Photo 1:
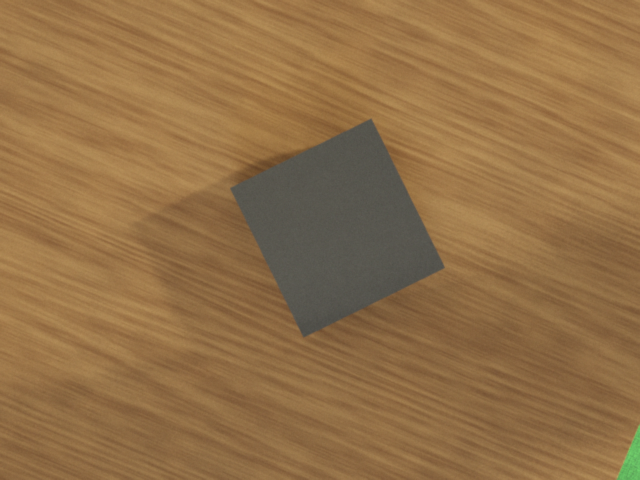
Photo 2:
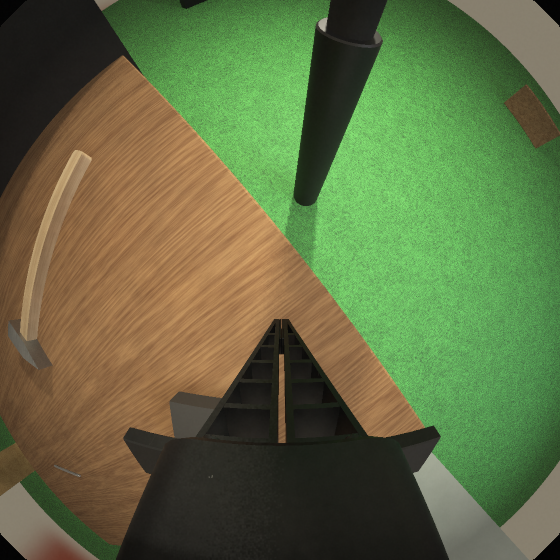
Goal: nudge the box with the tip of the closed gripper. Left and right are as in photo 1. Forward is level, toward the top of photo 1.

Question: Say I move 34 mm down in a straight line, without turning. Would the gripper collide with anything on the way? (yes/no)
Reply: yes
